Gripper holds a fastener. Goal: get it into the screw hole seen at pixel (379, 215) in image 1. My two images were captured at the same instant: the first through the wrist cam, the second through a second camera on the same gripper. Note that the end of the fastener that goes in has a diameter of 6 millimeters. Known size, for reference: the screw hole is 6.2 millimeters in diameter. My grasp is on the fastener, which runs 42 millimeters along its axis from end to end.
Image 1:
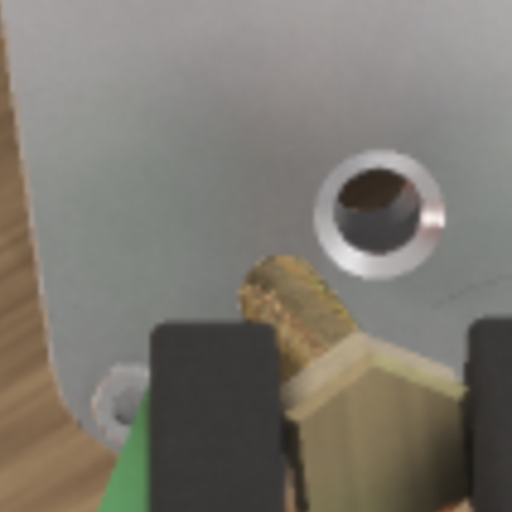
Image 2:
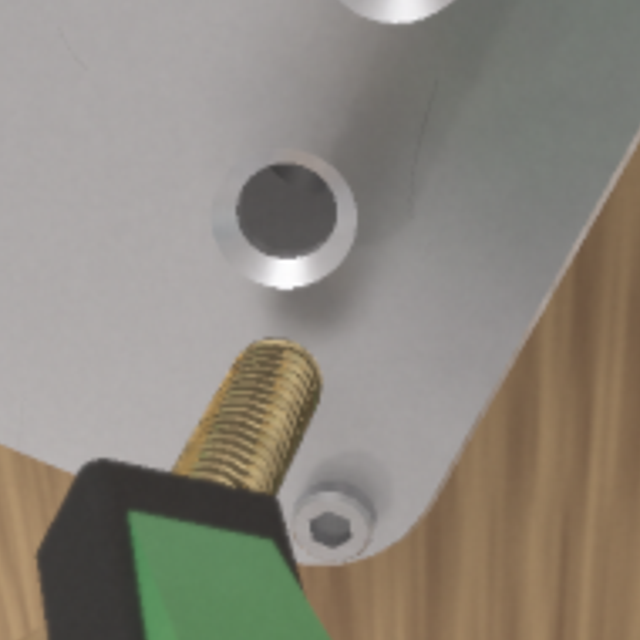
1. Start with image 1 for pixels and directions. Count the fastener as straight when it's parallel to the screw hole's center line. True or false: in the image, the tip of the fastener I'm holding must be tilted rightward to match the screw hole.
True
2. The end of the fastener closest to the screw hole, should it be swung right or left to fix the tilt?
It should be swung right.
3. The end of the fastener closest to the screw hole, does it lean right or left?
It leans left.
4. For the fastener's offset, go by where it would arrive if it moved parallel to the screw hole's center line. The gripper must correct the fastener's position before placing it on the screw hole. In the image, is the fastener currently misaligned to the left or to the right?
To the left
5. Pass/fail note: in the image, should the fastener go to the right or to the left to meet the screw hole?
To the right
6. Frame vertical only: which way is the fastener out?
Toward the bottom
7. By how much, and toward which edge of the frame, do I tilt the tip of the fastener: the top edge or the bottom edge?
3° toward the top edge
